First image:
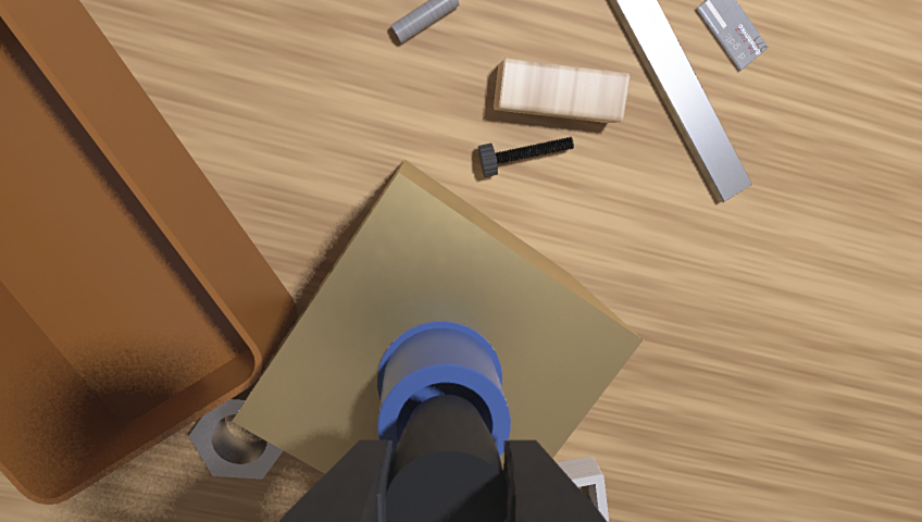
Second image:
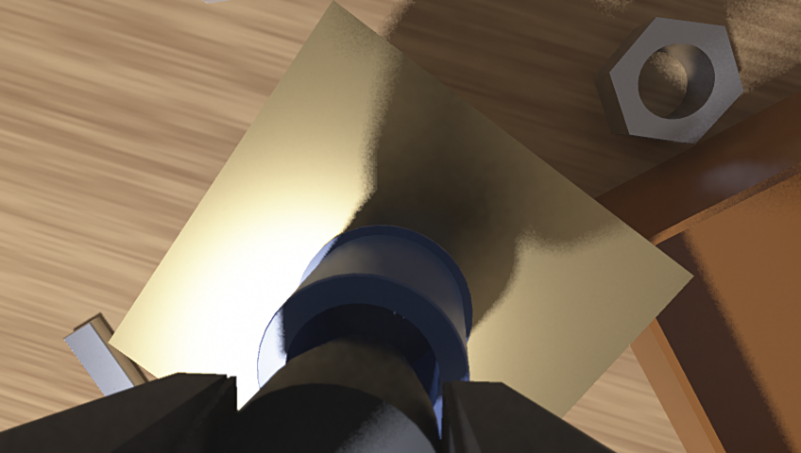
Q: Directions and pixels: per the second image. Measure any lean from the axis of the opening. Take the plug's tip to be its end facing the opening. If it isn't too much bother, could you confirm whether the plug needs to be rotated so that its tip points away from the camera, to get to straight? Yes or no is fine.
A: No
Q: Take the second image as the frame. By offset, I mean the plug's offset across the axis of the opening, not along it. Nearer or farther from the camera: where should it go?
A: nearer
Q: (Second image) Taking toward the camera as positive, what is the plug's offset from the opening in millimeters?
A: -1.4 mm
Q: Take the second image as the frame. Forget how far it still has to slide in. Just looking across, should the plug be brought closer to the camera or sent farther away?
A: closer
